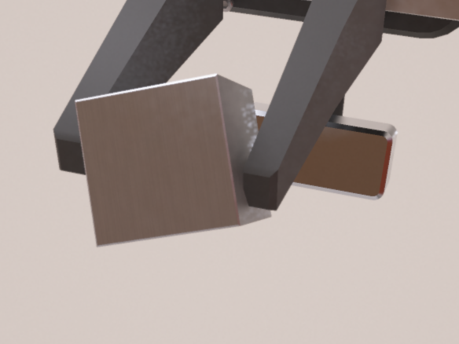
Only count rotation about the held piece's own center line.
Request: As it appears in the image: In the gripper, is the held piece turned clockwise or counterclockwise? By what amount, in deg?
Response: 19 degrees counterclockwise

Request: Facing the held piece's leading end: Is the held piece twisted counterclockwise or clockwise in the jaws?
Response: counterclockwise

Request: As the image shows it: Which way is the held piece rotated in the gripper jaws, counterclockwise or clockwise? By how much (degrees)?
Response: 19 degrees counterclockwise

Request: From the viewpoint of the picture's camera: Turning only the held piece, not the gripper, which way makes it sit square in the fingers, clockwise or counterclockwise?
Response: clockwise
